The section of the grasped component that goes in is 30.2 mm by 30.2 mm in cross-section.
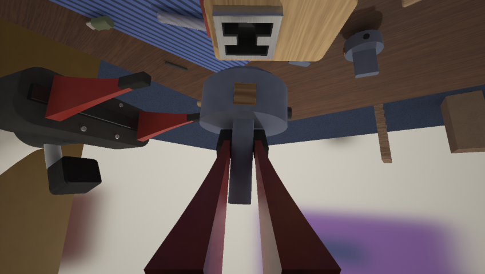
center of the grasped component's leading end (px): (246, 71)
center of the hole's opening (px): (246, 41)
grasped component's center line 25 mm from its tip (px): (244, 106)
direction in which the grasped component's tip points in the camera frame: [0.05, -0.97, 0.22]
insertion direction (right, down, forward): [0.01, -0.98, 0.22]
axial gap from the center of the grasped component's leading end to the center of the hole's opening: 27.3 mm
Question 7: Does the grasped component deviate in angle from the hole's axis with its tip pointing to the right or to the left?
right
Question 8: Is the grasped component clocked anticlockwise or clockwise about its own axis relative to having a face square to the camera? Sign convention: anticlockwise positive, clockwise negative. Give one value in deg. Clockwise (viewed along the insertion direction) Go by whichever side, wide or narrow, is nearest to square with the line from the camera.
0
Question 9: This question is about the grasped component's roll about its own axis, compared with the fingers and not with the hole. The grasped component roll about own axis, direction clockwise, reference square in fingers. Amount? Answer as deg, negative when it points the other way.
1
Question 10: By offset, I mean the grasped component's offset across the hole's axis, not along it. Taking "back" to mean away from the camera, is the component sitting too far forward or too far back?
too far forward
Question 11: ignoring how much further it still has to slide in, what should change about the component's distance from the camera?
make it farther
